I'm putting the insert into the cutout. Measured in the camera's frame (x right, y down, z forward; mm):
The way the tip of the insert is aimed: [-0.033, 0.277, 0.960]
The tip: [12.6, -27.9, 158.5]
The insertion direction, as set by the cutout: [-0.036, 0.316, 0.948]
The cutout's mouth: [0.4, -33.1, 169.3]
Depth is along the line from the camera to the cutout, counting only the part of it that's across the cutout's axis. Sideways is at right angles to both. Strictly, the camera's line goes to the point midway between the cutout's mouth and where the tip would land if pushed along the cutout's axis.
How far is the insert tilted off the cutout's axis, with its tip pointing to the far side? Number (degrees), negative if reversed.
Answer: 2.4
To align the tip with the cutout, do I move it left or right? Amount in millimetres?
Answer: left, 13.0 mm
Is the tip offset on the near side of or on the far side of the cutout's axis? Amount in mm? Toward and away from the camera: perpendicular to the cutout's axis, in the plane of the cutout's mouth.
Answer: near side, 6.5 mm
